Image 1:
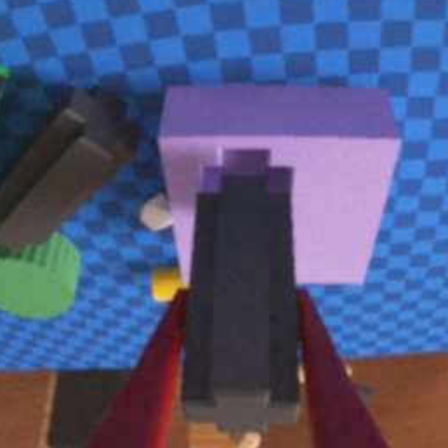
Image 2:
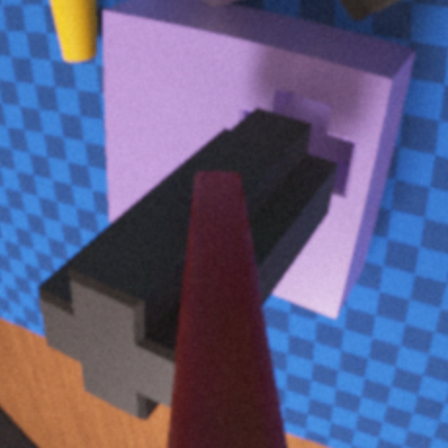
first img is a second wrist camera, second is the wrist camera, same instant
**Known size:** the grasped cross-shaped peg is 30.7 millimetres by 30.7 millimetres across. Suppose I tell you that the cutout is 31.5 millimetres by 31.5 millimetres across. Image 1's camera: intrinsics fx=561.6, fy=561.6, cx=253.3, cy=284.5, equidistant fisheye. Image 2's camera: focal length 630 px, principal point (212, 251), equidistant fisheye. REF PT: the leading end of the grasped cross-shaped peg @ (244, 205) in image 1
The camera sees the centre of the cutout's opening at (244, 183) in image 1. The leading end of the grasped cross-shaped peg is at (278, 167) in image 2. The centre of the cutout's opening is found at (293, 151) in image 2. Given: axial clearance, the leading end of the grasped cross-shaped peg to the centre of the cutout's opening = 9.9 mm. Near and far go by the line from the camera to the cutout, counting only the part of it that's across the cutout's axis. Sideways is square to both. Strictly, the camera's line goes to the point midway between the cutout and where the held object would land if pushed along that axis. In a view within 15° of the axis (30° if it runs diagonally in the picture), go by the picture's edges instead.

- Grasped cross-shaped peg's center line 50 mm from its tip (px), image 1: (242, 337)
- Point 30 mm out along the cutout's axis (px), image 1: (243, 253)
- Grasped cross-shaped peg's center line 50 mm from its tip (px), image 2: (176, 278)
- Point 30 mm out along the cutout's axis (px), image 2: (243, 205)
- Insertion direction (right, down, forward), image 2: [0.47, -0.53, 0.70]
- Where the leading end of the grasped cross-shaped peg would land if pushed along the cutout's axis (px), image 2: (293, 151)
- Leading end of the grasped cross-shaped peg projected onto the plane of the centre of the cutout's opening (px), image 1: (244, 183)
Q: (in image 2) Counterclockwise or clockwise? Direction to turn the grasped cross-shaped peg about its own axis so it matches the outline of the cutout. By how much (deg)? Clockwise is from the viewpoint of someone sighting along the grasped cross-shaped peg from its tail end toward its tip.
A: 0°
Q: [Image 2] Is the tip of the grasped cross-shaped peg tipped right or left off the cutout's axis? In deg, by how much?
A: 0°
